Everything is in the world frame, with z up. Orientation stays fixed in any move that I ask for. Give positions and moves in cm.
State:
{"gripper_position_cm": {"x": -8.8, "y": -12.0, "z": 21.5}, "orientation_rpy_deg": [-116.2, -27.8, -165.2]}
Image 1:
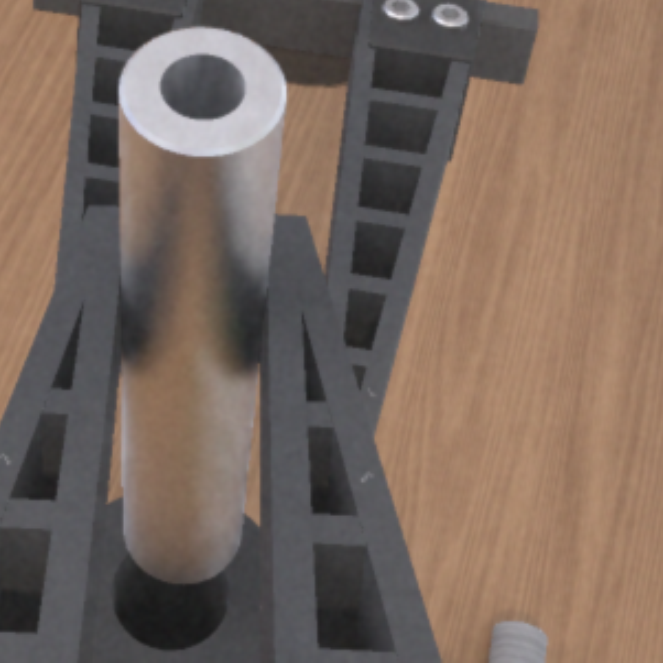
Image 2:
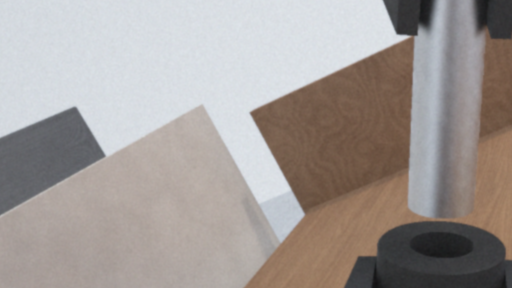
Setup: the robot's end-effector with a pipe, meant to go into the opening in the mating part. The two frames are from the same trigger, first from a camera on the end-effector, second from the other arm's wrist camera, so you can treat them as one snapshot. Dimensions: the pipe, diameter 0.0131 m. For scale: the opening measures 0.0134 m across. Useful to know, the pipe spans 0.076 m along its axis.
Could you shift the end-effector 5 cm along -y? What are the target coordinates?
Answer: {"x": -8.8, "y": -17.0, "z": 21.5}
